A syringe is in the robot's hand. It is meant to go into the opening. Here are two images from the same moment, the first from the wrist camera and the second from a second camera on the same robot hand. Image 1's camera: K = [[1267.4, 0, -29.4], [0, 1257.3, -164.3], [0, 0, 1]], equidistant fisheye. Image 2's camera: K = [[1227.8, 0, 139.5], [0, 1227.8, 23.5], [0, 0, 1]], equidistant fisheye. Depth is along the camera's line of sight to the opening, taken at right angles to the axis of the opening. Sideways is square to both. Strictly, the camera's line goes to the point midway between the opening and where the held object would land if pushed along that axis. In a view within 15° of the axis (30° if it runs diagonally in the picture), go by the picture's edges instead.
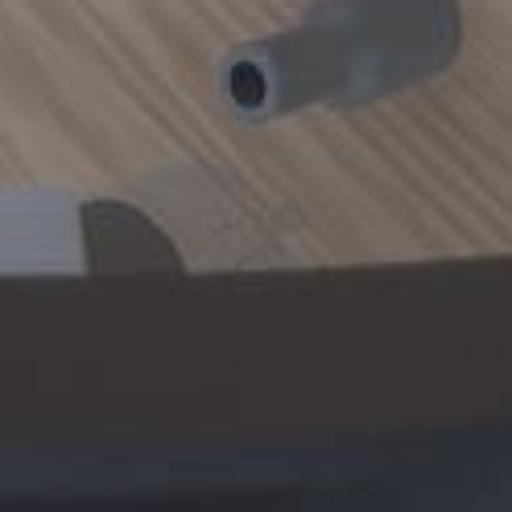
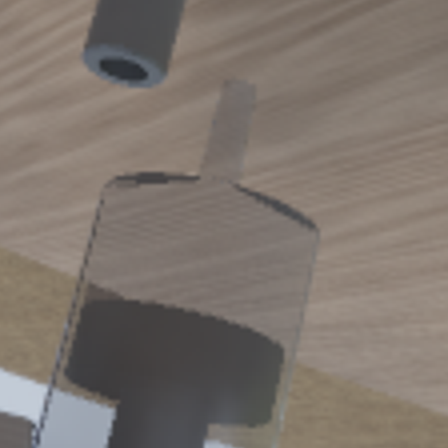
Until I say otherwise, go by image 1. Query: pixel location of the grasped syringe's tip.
[293, 217]
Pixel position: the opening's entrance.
[247, 85]
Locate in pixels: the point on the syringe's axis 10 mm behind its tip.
[228, 247]
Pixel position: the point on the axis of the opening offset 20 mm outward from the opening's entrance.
[109, 131]
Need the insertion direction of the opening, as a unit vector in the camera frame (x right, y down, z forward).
[0.79, -0.08, 0.61]
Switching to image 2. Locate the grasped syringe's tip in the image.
[240, 86]
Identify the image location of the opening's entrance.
[123, 69]
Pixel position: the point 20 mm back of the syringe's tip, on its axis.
[193, 290]
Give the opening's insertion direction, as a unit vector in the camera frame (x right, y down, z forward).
[0.23, -0.87, 0.44]
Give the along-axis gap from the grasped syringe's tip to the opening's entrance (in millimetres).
3.0
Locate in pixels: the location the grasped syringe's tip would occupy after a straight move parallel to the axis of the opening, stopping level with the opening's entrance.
[246, 58]
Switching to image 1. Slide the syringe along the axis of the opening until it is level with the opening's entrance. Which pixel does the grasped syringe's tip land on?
[311, 208]
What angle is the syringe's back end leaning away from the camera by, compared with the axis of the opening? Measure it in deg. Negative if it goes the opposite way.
0
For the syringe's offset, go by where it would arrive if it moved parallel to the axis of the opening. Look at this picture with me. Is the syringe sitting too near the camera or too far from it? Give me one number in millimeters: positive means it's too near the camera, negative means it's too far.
+2.0 mm
